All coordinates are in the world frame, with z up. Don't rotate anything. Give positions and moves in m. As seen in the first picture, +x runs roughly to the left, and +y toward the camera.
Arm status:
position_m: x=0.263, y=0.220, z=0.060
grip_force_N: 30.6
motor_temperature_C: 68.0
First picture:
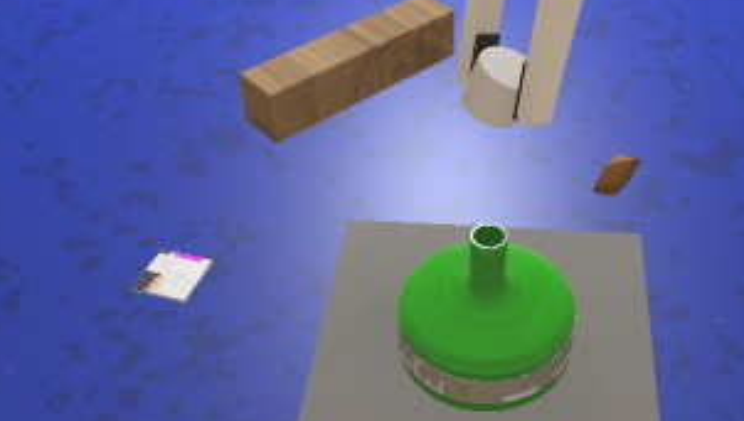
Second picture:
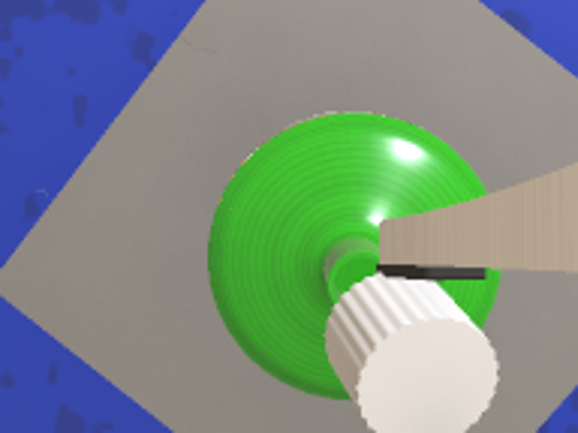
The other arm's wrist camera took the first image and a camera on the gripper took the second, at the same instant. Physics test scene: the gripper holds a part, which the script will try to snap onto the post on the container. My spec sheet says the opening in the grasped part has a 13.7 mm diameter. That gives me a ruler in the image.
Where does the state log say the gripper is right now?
x=0.263, y=0.220, z=0.060
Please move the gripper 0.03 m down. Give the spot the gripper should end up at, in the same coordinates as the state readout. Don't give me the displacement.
x=0.263, y=0.220, z=0.030
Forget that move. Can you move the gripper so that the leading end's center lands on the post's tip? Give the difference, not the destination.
x=-0.001, y=0.002, z=-0.047
